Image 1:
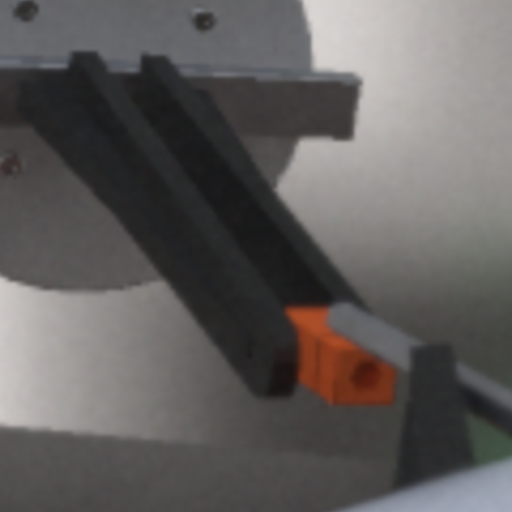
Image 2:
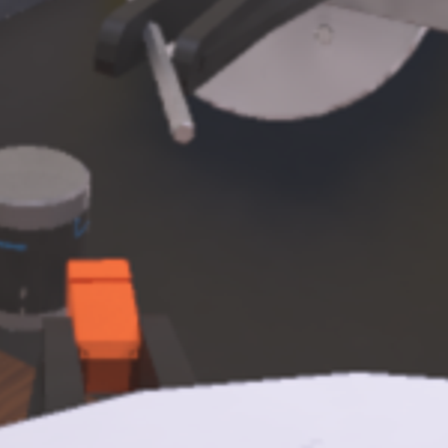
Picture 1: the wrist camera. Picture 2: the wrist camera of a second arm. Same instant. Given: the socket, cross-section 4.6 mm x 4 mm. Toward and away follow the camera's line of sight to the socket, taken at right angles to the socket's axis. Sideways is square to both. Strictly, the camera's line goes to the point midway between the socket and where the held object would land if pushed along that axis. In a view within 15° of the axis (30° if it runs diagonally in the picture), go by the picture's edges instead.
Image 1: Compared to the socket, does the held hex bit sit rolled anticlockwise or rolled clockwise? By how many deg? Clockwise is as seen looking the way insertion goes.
Can't tell exactly from this view: somewhere between 14° anticlockwise and 44° anticlockwise. I'd look again from closer, or from another side.

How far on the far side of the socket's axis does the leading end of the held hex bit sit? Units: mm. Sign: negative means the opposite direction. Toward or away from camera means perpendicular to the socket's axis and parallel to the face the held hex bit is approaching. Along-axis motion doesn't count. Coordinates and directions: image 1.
-19

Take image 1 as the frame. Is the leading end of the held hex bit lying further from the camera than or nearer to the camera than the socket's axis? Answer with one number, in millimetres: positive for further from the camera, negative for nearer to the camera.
-19
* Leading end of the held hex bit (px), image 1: (339, 317)
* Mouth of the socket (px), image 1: (366, 376)
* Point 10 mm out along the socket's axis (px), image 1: (397, 395)
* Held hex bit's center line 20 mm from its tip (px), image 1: (413, 359)
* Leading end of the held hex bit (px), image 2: (183, 133)
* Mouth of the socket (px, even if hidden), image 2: (96, 283)
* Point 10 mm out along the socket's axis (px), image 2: (92, 252)
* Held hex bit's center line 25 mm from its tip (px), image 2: (166, 80)
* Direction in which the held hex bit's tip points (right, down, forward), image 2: [-0.01, 0.42, -0.91]
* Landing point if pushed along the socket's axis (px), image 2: (205, 200)
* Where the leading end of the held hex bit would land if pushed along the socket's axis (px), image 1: (263, 274)
